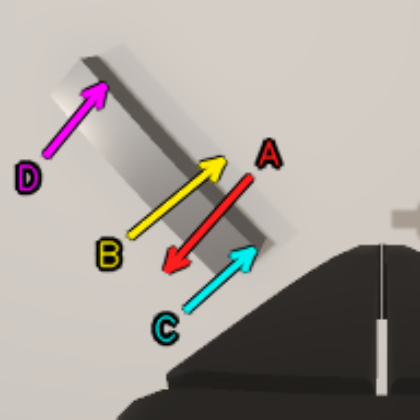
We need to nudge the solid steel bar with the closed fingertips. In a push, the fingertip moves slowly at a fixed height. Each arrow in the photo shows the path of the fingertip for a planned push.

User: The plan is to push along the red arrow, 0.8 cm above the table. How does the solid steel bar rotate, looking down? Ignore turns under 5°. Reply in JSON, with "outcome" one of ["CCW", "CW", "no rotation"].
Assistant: {"outcome": "CW"}
